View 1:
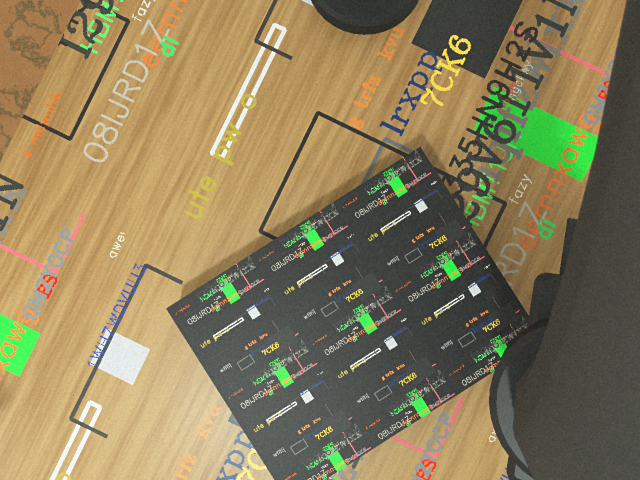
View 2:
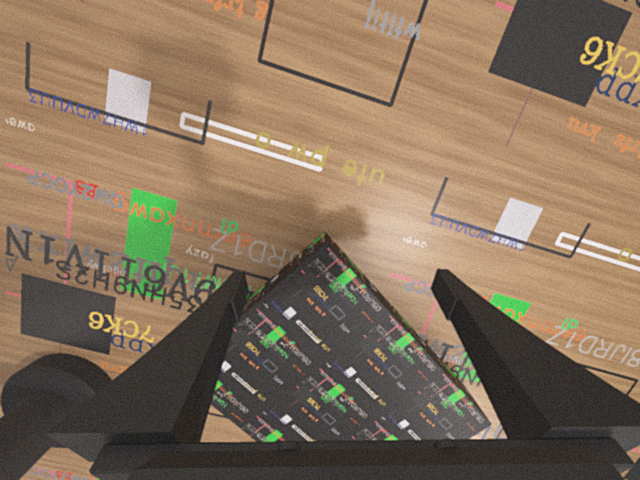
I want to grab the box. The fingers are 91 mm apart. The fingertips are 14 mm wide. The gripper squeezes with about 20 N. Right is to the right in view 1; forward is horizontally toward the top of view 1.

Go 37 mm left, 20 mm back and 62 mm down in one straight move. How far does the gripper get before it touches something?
About 56 mm
